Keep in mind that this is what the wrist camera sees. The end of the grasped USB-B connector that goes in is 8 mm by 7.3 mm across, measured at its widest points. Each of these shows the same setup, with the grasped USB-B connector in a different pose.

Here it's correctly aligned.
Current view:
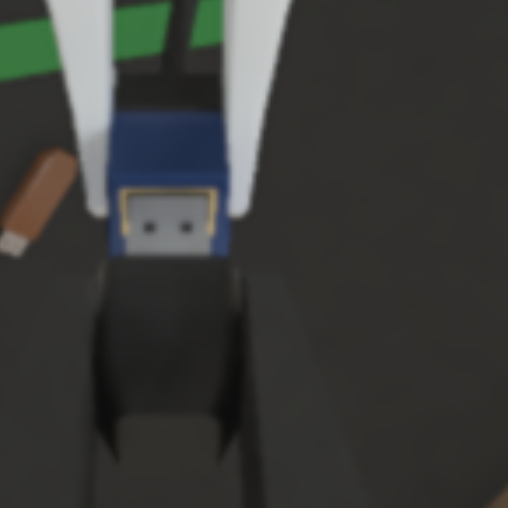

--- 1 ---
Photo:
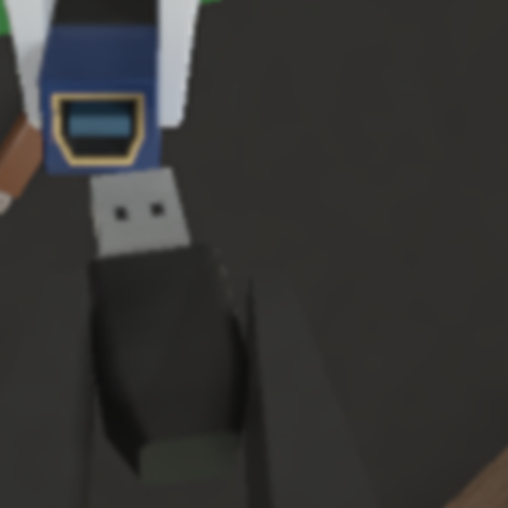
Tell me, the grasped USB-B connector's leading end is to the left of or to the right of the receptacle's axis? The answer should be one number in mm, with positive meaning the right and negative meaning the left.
+4
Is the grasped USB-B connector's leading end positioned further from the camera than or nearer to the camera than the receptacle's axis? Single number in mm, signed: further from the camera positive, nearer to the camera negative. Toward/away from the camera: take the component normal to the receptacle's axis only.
+2
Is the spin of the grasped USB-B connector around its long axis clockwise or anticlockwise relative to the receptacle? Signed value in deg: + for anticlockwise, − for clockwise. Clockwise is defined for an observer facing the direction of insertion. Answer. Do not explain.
0
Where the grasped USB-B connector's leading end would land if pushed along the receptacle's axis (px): [133, 145]
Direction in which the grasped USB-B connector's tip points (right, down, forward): [-0.18, -0.74, 0.65]
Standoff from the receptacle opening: 10 mm

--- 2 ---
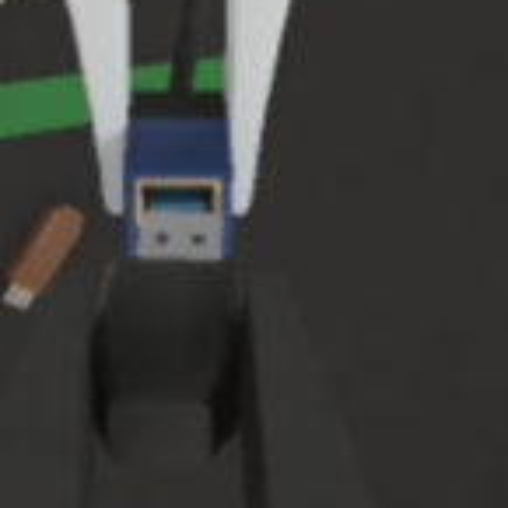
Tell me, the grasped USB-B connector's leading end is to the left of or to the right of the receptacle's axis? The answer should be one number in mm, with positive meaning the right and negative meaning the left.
+1
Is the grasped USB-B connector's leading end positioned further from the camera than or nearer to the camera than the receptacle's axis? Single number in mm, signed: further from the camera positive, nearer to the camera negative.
-4
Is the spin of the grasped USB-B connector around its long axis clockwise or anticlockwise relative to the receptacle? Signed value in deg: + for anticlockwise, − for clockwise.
0
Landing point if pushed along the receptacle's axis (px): [181, 185]
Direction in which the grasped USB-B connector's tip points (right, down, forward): [0.07, -0.51, 0.86]
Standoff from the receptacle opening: 12 mm

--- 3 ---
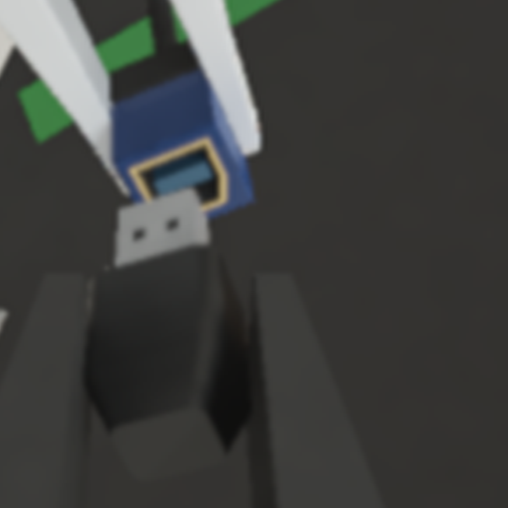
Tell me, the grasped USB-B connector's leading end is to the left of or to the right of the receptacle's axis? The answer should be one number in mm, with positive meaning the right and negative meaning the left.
-2
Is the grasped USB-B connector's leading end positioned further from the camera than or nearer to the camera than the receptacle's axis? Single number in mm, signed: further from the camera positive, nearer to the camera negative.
-3
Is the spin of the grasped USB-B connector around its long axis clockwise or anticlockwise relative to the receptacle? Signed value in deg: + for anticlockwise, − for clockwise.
-3
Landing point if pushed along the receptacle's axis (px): [162, 164]
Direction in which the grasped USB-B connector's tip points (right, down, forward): [0.00, -0.60, 0.80]
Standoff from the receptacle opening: 12 mm

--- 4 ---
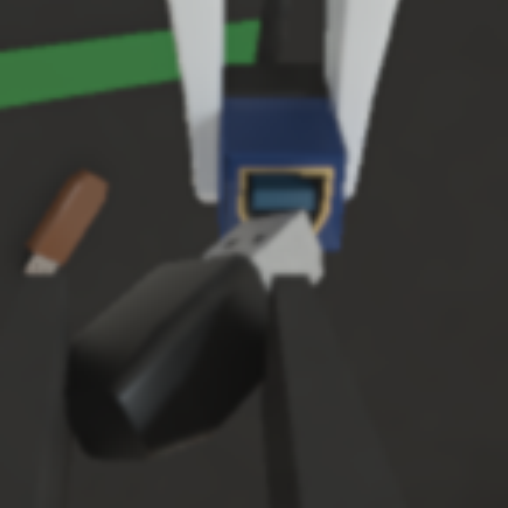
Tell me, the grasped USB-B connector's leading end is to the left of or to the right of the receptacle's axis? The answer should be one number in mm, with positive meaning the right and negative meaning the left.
0
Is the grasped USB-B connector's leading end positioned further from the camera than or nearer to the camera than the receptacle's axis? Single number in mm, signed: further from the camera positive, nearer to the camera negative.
+2
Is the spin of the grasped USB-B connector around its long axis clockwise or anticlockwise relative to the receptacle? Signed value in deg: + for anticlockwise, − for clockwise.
+30
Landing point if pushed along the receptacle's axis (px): [283, 218]
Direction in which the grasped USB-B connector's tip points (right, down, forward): [0.57, -0.49, 0.66]
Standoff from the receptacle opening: 5 mm

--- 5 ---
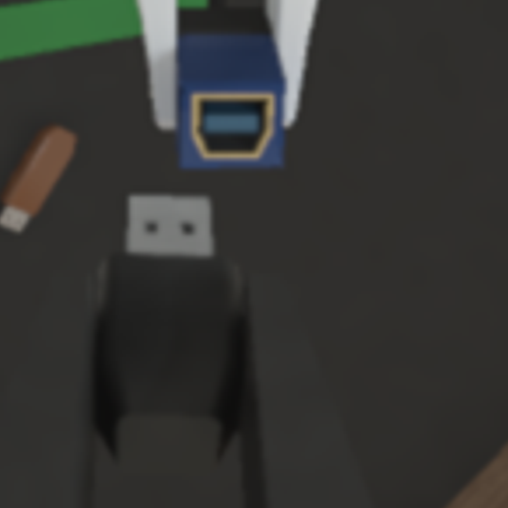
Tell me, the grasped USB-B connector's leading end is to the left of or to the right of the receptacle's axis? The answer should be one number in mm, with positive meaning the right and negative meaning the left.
-8
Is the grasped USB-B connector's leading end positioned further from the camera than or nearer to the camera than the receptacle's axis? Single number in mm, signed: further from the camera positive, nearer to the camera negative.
-2
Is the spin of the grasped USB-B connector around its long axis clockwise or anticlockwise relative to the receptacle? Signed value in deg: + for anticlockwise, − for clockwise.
-3
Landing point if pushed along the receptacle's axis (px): [161, 123]
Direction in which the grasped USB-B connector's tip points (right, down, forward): [0.00, -0.60, 0.80]
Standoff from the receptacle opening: 21 mm

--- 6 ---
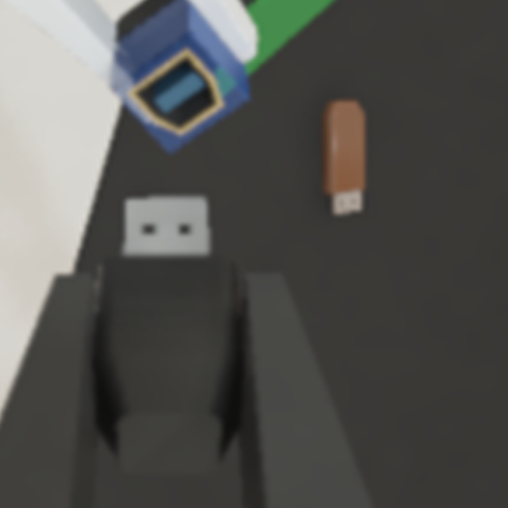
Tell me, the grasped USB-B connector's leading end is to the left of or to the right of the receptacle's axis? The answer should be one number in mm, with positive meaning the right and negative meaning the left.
-2
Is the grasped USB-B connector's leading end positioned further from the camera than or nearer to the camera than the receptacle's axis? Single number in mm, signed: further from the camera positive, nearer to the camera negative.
+1
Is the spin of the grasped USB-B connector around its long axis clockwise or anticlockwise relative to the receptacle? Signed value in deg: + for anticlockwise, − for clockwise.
-39
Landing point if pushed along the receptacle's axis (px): [167, 103]
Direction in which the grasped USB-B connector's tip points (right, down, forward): [-0.01, -0.59, 0.81]
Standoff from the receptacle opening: 27 mm

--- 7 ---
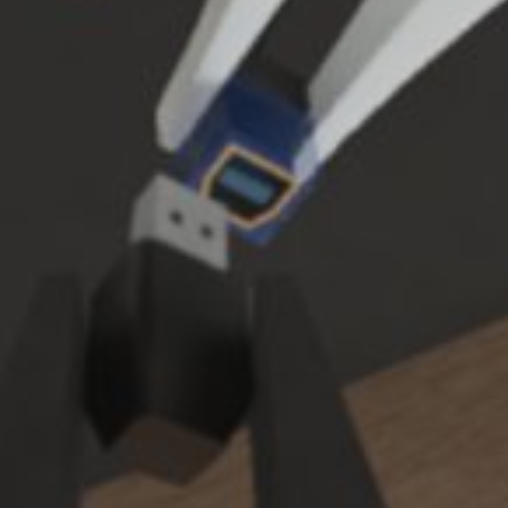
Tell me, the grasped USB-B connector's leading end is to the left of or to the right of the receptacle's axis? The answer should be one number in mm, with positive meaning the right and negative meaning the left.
-8
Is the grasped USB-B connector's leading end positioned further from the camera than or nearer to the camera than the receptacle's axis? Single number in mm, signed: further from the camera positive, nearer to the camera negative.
-5
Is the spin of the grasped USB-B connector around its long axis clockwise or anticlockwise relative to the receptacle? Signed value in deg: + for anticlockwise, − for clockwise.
0
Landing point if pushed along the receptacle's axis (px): [175, 152]
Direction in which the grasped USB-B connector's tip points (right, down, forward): [0.02, -0.66, 0.75]
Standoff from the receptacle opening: 11 mm
